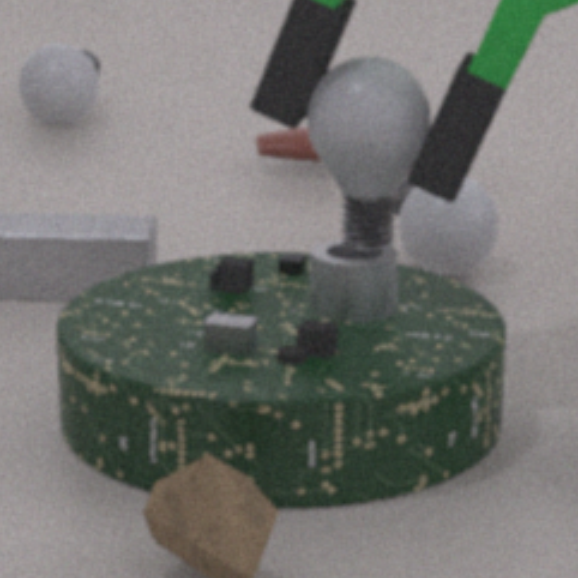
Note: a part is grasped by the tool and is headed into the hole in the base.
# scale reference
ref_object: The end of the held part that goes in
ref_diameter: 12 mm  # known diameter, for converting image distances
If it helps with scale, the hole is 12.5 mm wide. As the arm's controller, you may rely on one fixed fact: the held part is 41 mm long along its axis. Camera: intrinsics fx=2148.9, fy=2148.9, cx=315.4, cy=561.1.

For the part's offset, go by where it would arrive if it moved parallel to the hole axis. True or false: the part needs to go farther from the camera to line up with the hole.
False
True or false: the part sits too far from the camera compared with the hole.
True
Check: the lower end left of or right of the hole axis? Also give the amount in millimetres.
right, 3.0 mm
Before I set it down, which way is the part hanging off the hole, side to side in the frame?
Right
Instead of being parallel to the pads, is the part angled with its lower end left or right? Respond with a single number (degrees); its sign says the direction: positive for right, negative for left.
22.9
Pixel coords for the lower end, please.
(368, 244)
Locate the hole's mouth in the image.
(354, 251)
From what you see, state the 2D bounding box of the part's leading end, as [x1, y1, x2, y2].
[342, 237, 394, 251]
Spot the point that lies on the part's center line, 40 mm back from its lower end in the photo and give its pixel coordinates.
(369, 60)
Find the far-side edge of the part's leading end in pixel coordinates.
(368, 237)
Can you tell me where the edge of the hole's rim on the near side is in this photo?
(354, 260)
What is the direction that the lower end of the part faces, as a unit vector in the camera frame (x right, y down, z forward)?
[0.00, 0.91, 0.41]
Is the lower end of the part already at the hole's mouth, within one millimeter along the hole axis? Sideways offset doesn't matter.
yes
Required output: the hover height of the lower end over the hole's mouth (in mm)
0.3 mm
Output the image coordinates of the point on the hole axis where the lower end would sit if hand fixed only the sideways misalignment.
(354, 250)
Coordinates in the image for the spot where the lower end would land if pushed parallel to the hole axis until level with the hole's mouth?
(368, 245)
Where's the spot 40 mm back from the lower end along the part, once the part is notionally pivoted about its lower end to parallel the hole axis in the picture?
(371, 61)
